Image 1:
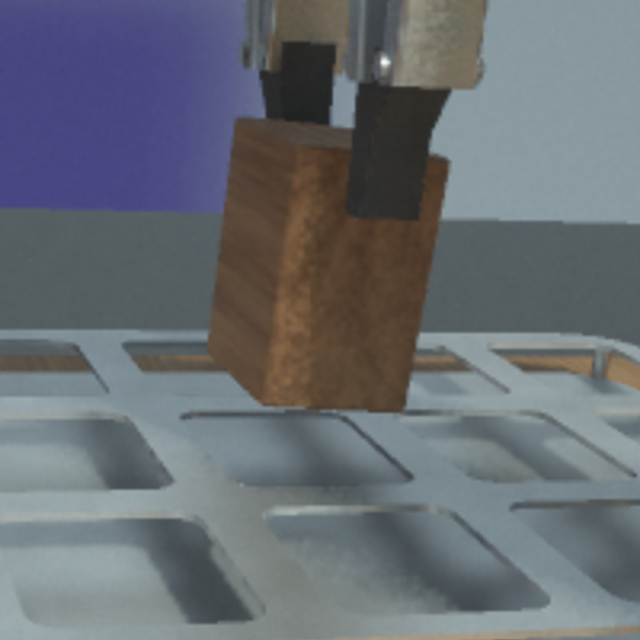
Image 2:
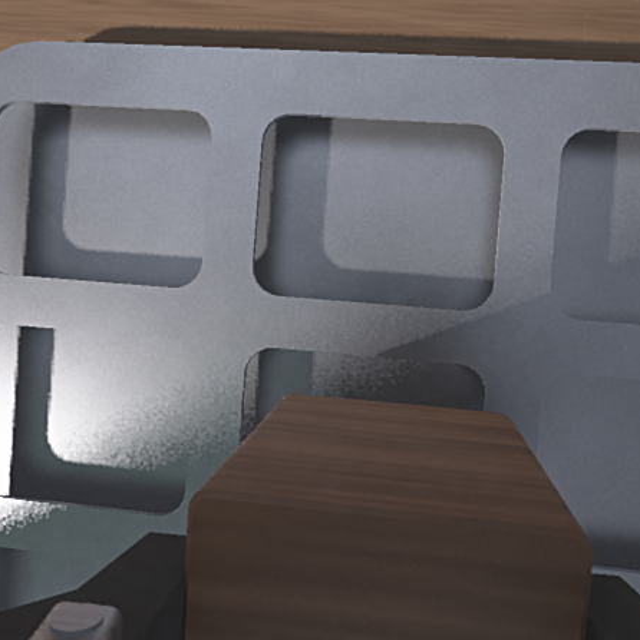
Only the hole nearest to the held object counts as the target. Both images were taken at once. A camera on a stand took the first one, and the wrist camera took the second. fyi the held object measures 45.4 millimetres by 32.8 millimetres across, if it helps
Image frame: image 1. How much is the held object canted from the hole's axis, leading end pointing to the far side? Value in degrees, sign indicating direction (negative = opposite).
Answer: -1

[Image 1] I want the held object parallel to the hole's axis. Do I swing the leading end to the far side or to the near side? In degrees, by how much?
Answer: Far side, 1°

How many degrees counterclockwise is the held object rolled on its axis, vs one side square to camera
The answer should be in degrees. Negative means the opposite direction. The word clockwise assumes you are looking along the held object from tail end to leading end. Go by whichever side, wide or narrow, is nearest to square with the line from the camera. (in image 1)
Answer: 20

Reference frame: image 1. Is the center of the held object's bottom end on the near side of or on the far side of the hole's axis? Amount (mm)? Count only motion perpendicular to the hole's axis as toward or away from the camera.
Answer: Far side, 8 mm

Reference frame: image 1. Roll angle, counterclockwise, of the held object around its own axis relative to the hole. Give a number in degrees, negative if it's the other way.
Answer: 0

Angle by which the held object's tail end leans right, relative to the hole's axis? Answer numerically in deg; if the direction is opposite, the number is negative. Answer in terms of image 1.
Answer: 3

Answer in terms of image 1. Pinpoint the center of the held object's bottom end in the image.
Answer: [301, 381]

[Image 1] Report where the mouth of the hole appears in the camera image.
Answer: [292, 445]

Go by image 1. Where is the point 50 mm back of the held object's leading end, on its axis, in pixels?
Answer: [338, 138]

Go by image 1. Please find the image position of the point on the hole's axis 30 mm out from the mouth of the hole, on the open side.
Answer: [306, 306]

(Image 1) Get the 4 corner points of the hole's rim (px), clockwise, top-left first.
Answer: [174, 411], [339, 410], [423, 484], [236, 487]

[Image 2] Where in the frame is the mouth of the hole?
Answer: [357, 447]

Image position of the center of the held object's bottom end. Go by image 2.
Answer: [389, 483]

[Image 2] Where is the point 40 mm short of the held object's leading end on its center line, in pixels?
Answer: [379, 599]

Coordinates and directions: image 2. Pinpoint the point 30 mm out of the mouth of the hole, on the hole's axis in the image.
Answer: [341, 494]

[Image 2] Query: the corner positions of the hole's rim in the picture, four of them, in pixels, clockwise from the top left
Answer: [246, 345], [488, 366], [473, 554], [232, 525]

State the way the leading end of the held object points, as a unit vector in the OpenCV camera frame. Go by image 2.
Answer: [0.10, -0.06, 0.99]

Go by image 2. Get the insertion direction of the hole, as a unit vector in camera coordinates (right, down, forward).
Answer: [0.10, 0.00, 0.99]

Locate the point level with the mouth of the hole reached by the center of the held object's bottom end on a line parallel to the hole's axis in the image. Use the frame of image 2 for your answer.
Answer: [391, 466]

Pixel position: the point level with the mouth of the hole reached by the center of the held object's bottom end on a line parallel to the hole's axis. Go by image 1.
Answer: [296, 435]
